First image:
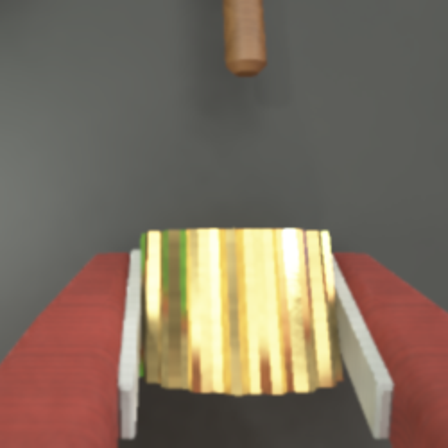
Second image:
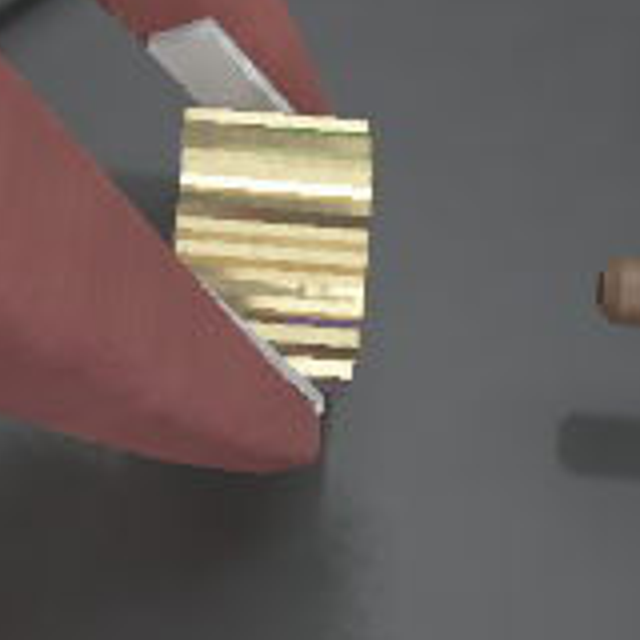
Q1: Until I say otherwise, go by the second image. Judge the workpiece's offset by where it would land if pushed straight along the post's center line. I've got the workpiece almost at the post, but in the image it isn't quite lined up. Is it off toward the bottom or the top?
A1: top
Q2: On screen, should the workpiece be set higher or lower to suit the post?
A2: lower
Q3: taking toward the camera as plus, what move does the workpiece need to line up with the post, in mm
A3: +3 mm
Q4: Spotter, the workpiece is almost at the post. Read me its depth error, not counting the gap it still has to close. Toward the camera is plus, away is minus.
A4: -3 mm
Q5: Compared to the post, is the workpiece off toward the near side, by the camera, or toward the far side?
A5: Toward the far side, 3 mm.
